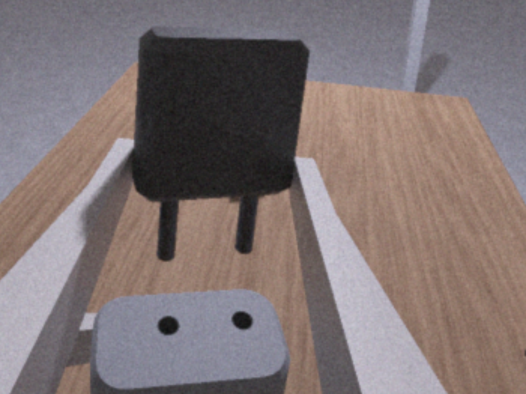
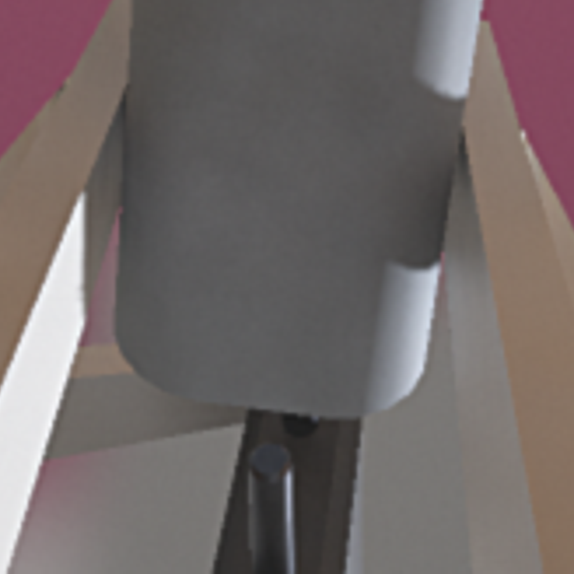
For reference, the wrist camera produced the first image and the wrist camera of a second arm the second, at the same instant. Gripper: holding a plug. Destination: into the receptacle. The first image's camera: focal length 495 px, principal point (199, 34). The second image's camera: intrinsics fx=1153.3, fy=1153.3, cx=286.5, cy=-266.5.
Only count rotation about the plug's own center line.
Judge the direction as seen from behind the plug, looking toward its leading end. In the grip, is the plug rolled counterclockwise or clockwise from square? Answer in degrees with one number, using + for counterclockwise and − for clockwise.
18

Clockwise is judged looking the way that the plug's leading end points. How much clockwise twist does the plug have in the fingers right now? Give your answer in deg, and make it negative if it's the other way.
-18

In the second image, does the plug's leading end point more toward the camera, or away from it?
toward
